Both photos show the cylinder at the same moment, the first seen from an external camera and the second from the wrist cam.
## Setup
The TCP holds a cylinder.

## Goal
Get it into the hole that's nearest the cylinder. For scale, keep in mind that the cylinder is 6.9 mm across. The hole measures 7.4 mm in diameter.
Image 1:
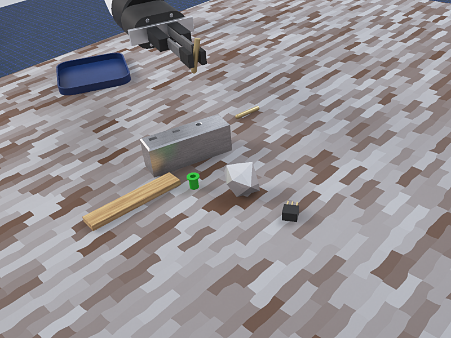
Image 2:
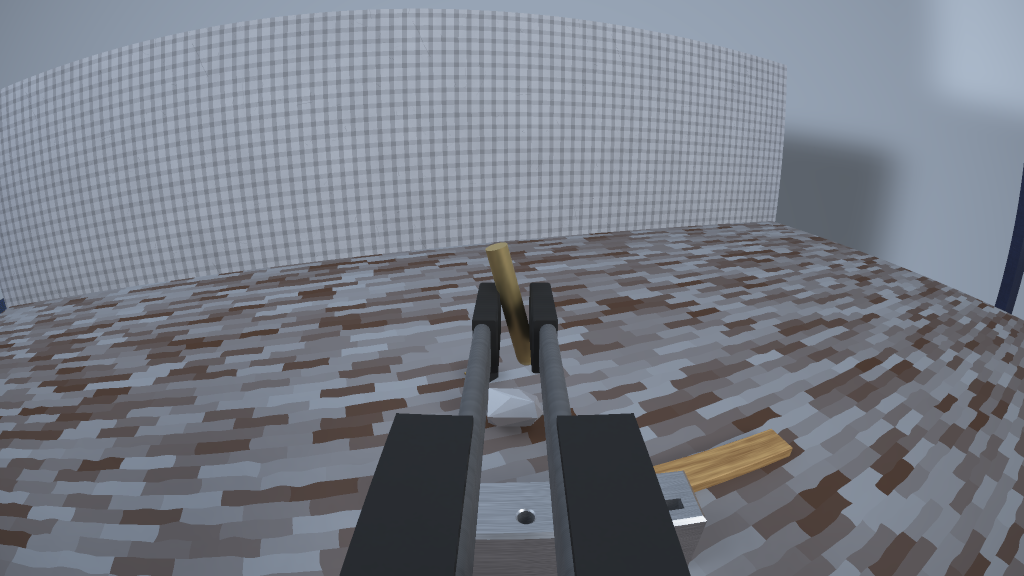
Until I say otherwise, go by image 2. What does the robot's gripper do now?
Swing the cylinder's top 14 degrees to the right, pivoting on its leading end. Move the cylinder 5.3 mm nearer to the camera. Then guide it straight in.

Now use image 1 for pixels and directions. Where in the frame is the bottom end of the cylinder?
(193, 73)

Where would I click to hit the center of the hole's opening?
(198, 123)

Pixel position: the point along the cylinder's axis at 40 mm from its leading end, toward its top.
(197, 40)

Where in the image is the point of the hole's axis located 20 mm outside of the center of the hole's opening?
(196, 110)

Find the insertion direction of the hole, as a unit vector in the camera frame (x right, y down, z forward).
[0.08, 0.82, 0.57]

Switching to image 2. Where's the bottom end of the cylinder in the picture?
(528, 363)

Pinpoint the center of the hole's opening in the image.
(526, 516)

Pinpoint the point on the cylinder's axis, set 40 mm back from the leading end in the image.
(497, 252)

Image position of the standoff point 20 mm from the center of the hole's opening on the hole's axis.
(526, 483)

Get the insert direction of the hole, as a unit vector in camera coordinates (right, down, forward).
[0.00, 0.94, 0.35]

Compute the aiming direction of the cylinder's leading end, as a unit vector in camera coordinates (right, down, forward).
[0.24, 0.90, 0.35]

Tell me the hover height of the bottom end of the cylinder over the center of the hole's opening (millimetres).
72.0 mm

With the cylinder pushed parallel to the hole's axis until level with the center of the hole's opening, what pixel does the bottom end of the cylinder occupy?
(526, 507)

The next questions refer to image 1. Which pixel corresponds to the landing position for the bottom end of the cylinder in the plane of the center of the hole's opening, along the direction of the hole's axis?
(200, 125)

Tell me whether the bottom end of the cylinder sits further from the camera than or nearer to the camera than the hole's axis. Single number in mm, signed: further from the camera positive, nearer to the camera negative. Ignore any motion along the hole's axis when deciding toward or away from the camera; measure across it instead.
-5.0

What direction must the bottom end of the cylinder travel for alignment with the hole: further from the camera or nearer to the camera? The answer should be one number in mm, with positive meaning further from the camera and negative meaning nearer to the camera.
5.0
